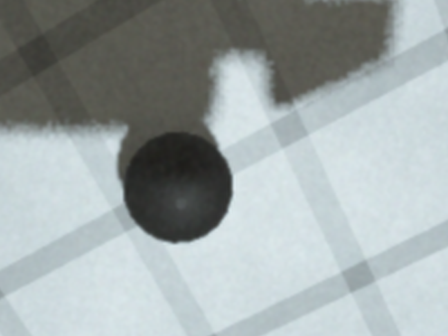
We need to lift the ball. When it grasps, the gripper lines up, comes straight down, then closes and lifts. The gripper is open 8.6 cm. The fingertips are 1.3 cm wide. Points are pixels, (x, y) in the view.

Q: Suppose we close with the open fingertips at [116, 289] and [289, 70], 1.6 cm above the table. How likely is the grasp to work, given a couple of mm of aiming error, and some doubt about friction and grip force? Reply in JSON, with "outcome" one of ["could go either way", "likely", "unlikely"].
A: {"outcome": "likely"}
